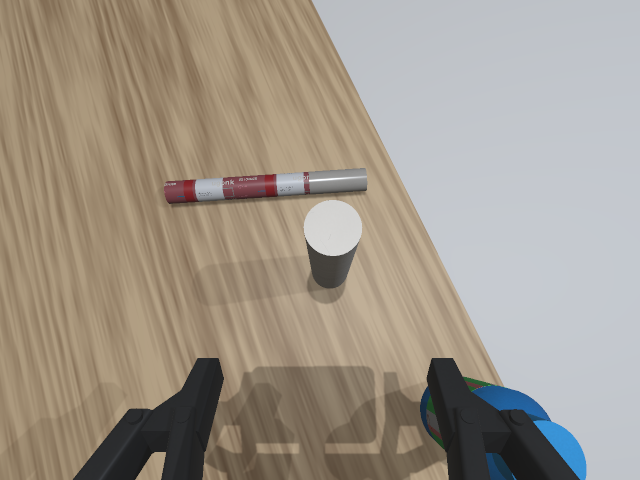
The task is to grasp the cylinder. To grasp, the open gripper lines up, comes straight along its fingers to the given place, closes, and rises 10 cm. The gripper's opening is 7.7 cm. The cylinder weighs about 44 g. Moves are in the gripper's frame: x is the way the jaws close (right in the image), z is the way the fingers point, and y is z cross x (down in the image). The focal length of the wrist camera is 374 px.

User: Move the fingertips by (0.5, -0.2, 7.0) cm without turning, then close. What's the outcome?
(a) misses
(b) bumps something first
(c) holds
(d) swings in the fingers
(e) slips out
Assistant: c

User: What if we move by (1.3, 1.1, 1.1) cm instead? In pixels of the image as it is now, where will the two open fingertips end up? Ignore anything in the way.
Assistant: (262, 362) and (449, 362)

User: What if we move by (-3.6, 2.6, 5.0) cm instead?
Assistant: (183, 318) and (330, 317)

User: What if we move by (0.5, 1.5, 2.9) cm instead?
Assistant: (251, 336) and (420, 335)

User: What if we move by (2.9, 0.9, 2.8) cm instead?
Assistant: (302, 327) and (475, 327)

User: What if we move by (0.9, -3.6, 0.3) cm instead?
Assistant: (234, 291) and (473, 291)

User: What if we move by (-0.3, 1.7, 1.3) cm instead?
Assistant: (227, 366) and (408, 366)

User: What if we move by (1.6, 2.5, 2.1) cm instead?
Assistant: (274, 362) and (444, 363)

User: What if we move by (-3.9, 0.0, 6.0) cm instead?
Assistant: (170, 266) and (323, 266)
